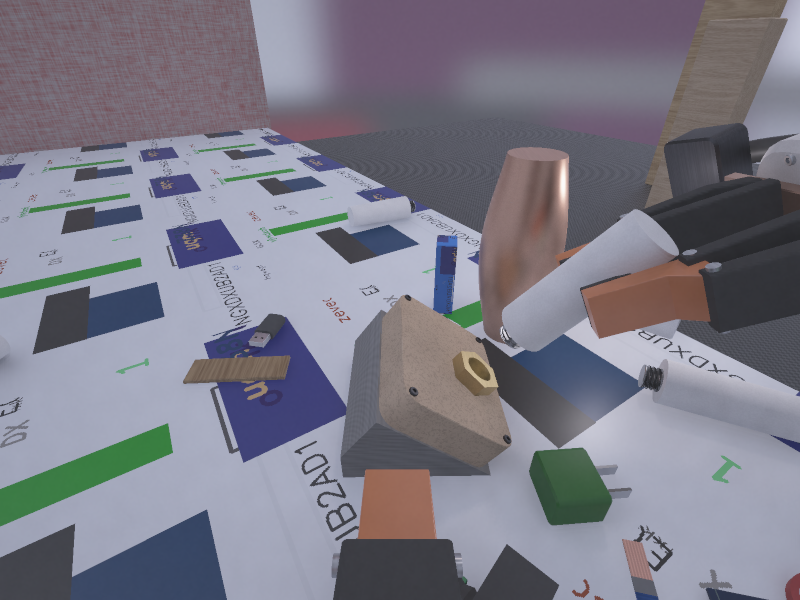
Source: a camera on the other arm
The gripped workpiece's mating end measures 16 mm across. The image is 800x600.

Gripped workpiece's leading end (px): (509, 337)
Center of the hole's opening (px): (479, 368)
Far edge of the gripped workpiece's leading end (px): (515, 332)
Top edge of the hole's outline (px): (469, 357)
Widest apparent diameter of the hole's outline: 30 px
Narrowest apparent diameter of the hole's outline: 12 px
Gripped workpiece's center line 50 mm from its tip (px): (580, 286)
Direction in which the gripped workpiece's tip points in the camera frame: [-0.48, 0.56, 0.68]
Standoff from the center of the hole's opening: 26 mm
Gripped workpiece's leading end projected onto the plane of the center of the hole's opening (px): (479, 365)
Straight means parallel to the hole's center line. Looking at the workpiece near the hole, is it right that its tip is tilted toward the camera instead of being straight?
No
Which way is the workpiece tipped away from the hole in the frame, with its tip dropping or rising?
rising
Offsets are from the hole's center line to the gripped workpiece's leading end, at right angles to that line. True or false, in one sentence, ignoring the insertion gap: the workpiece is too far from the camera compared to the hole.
True, it is too far from the camera.
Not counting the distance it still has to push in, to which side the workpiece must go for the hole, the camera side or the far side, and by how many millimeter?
To the camera side, 3 mm.
